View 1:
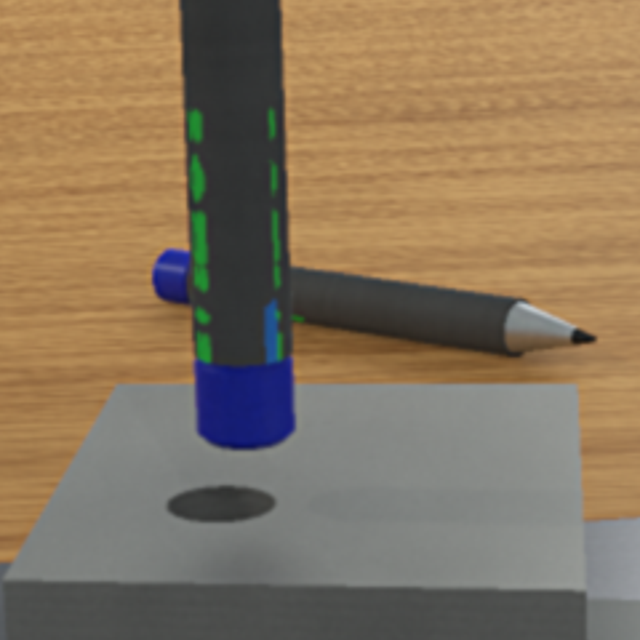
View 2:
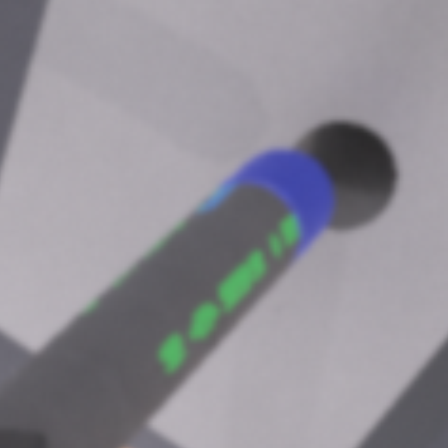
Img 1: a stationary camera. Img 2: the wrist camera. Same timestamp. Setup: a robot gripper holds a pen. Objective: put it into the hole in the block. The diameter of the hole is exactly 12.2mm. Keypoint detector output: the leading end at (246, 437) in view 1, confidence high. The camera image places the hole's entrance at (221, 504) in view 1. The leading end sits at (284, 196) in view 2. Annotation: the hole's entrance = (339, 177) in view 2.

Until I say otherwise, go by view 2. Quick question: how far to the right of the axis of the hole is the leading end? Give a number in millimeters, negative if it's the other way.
-3
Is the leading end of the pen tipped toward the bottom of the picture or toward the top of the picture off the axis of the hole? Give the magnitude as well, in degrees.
1° down
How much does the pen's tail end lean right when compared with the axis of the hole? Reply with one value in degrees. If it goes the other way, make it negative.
0
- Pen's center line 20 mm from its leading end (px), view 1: (239, 260)
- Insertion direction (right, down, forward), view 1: [0.06, 0.99, 0.16]
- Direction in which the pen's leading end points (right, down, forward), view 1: [0.05, 0.98, 0.17]
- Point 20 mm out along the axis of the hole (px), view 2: (263, 259)
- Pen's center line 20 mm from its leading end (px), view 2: (200, 281)
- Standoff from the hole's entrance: 7 mm
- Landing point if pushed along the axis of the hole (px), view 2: (311, 169)
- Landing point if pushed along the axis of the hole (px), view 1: (249, 502)
